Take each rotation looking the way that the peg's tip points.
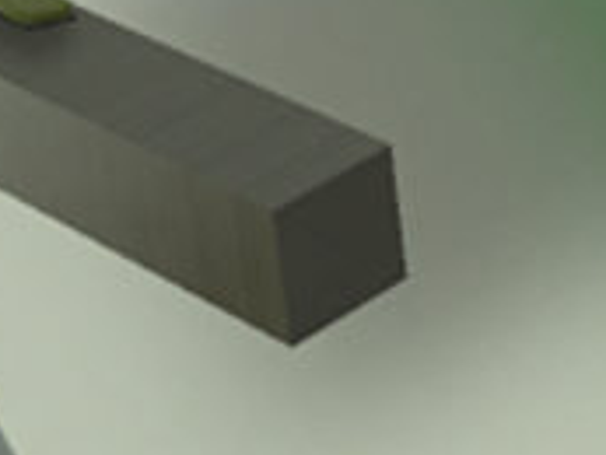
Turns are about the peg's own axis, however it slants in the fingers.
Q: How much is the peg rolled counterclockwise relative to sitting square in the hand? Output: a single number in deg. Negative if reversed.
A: -12
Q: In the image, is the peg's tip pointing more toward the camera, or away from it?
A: toward
